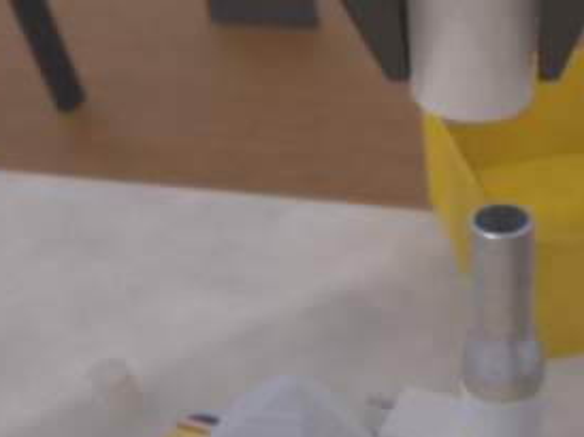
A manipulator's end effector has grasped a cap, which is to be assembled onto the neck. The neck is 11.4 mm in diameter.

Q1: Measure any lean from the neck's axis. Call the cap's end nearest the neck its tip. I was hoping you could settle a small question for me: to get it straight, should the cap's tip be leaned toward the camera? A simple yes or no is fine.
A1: Yes
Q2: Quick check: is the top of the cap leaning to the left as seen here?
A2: No.
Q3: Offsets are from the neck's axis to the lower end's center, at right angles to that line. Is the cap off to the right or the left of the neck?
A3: It's off to the left.
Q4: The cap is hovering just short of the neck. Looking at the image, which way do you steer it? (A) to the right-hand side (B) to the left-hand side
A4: A
